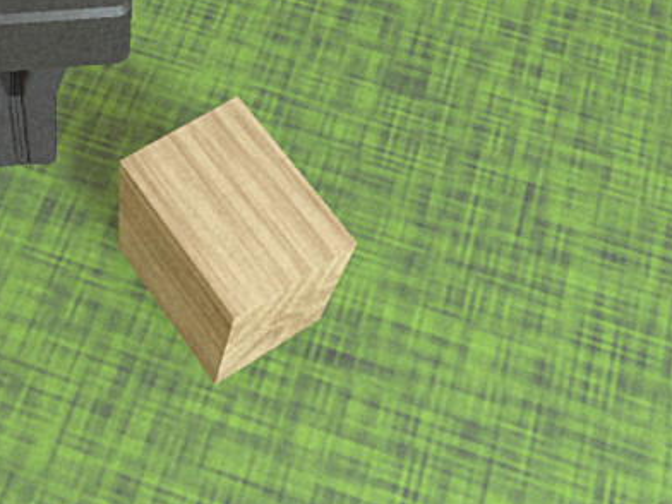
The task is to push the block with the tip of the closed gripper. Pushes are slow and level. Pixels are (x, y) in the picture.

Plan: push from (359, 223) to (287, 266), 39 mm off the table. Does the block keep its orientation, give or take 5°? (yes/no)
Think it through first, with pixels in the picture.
In the picture, it goes mostly left.
The center of mass is at (225, 245). Projected to the push's height, it's at (227, 239).
The push's line passes below the center of mass.
Pushing left, below the center of mass, turns it clockwise.
Answer: no
